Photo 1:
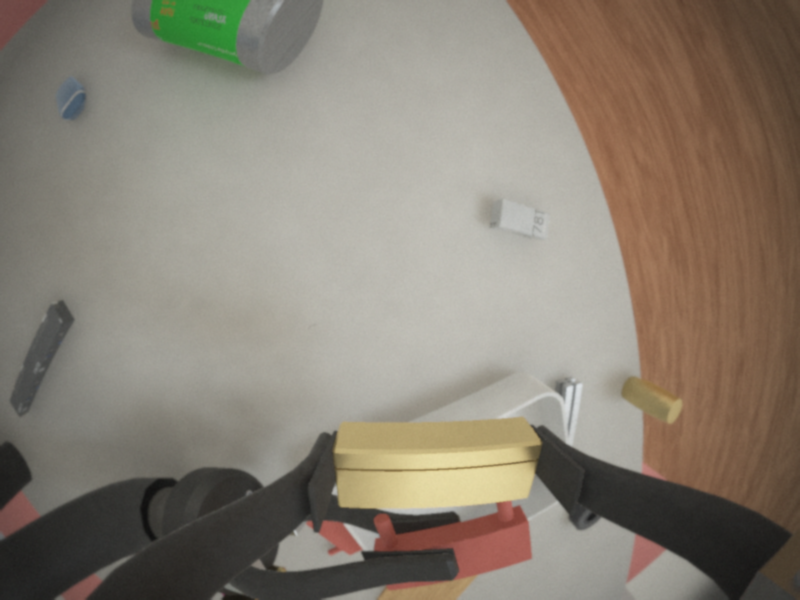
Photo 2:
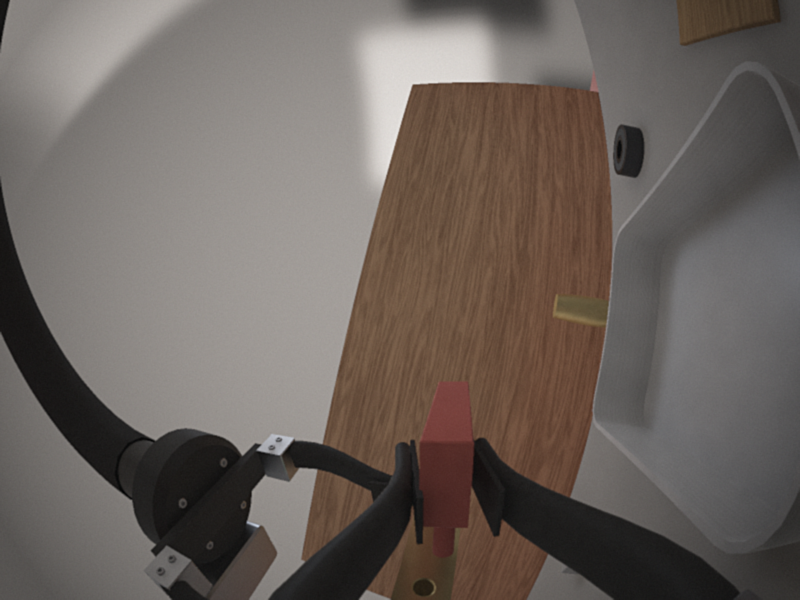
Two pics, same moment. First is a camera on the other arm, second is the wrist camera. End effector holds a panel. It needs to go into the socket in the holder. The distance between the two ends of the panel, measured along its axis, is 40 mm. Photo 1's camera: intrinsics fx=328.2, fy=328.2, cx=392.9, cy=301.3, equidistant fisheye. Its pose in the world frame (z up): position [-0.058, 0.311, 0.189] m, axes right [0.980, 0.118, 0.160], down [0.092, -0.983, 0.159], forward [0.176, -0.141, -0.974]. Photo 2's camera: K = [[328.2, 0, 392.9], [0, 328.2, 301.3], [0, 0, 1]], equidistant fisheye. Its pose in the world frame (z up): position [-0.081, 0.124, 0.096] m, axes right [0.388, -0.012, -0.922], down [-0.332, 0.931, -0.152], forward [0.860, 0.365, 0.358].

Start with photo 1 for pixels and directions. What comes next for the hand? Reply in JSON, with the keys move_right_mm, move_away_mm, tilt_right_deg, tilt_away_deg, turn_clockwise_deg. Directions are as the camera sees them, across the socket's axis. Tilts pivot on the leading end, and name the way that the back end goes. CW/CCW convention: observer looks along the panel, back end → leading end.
{"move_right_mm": -3.0, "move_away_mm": -3.0, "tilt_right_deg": -16, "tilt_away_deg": 6, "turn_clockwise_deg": 1}

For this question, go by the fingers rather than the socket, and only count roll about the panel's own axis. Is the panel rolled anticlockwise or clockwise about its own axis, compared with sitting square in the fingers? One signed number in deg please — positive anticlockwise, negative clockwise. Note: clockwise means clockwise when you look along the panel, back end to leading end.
-11
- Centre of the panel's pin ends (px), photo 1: x=441, y=506
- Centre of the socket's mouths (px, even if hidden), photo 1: x=434, y=489
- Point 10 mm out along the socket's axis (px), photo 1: x=432, y=508
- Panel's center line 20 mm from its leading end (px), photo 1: x=451, y=541
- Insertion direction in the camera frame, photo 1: [0.00, -0.98, -0.17]
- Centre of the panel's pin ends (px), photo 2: x=447, y=509
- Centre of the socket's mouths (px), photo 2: x=434, y=533
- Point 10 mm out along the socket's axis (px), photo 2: x=439, y=517
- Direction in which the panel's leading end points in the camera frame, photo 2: [0.02, 1.00, -0.02]
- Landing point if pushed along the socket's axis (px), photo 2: x=442, y=527
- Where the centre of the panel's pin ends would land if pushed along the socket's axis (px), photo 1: x=443, y=484

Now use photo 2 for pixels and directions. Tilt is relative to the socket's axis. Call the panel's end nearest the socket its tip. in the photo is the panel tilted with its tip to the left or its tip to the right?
right

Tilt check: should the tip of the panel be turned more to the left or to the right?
left

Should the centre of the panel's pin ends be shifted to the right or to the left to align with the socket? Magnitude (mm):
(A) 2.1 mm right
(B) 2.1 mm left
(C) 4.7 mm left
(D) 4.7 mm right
B

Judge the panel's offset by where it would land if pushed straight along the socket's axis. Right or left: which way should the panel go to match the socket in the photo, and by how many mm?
Left, 2.1 mm
